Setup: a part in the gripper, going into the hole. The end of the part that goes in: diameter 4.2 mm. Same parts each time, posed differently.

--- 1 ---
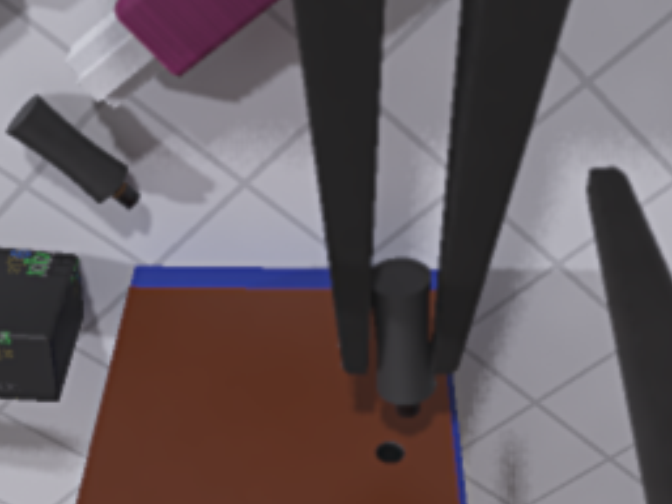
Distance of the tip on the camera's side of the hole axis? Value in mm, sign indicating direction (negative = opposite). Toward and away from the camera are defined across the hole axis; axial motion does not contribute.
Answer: 0.4
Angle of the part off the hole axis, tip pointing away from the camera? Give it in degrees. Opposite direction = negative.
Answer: -3
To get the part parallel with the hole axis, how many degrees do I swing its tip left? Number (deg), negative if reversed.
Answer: 6

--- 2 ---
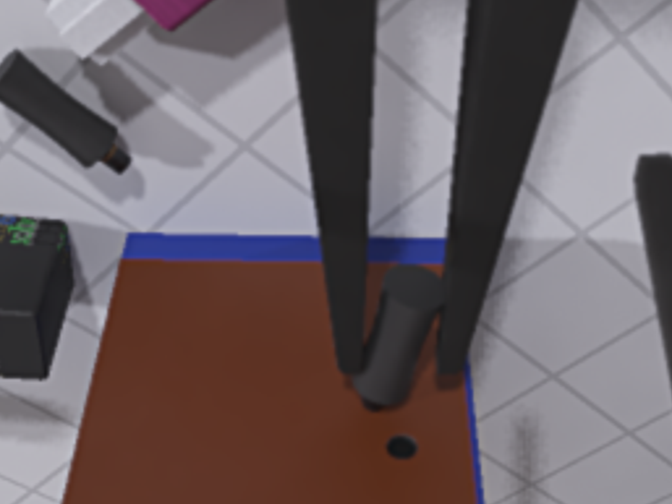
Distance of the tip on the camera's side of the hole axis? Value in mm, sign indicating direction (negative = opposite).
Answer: -8.3
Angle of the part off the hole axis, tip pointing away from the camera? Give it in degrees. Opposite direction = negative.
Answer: -1
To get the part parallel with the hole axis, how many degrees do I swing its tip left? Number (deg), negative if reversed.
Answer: -11

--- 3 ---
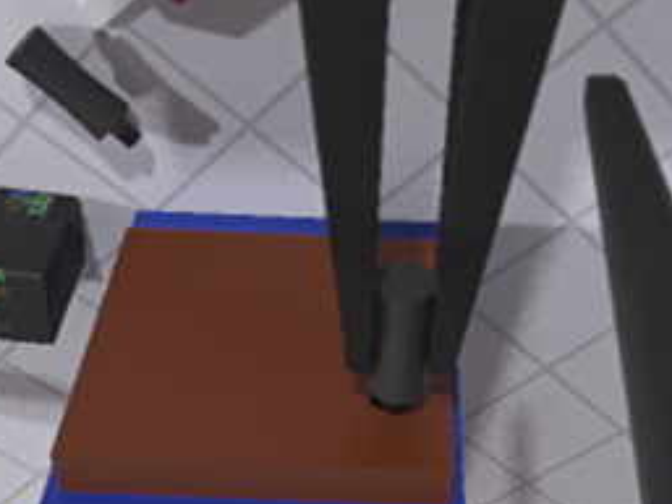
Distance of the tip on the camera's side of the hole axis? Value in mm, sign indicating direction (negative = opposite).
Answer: 1.9
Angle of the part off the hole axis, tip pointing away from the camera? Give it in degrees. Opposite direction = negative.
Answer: 0
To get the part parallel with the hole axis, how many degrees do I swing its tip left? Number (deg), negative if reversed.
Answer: 0

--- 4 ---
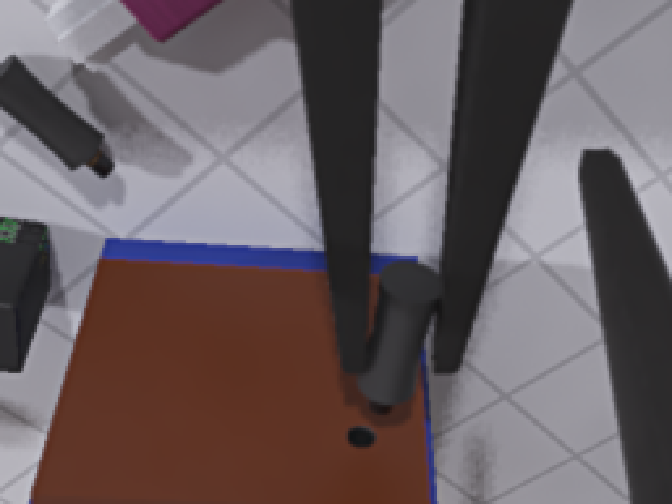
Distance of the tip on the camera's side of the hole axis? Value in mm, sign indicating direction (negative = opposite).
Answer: -0.3
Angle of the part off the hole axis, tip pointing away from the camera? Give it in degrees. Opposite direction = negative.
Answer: -1
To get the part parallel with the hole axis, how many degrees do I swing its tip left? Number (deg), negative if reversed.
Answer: -4

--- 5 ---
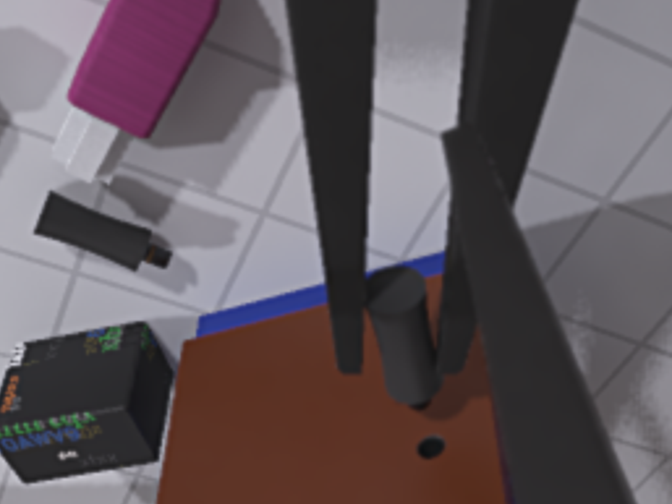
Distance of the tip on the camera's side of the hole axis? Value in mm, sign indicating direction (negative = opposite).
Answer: -2.7
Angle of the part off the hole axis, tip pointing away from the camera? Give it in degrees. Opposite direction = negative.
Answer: 7
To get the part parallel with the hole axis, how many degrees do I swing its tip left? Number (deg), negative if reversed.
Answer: -7

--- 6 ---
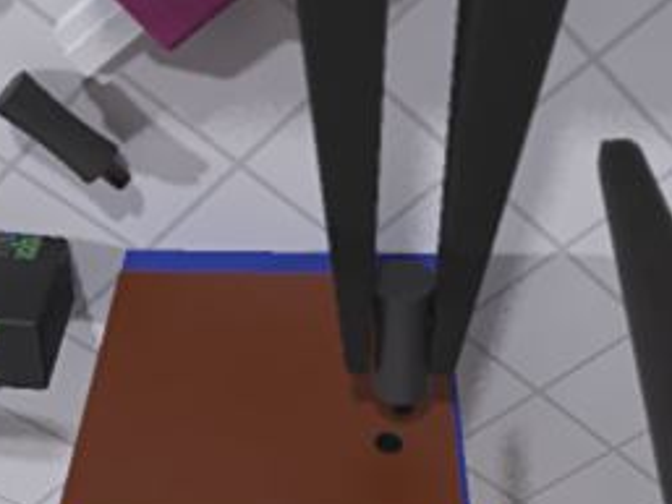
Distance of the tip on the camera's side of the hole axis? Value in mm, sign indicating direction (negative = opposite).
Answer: -3.0
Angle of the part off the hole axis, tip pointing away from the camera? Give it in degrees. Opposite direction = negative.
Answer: -1
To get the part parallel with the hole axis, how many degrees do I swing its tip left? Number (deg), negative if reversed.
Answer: 3

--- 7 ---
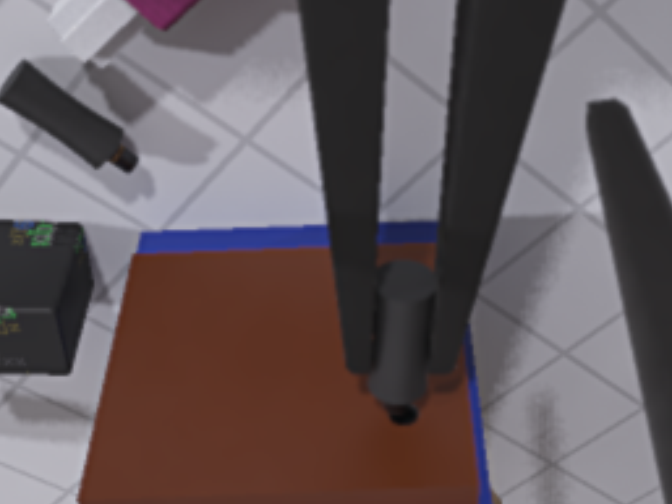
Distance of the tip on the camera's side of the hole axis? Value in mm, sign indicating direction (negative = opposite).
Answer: -0.4
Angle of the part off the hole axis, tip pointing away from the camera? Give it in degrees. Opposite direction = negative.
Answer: -2
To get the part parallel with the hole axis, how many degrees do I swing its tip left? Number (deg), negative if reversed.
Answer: -4

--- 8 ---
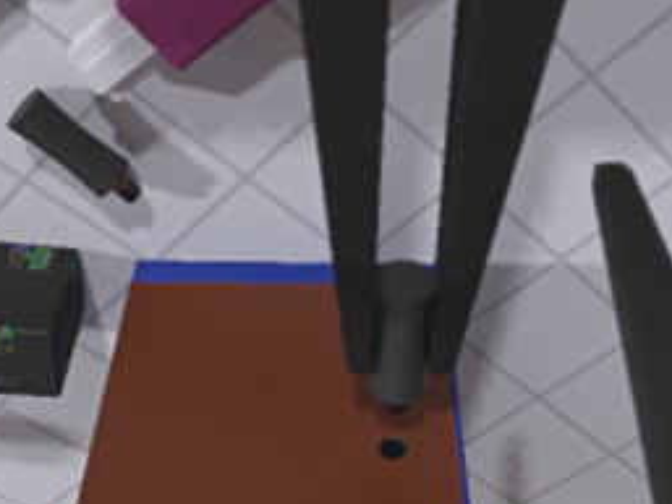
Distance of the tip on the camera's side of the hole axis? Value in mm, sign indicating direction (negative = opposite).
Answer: 0.0
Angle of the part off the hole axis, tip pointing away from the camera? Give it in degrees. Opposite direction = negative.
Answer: 0
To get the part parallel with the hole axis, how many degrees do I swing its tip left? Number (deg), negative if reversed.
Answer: 0
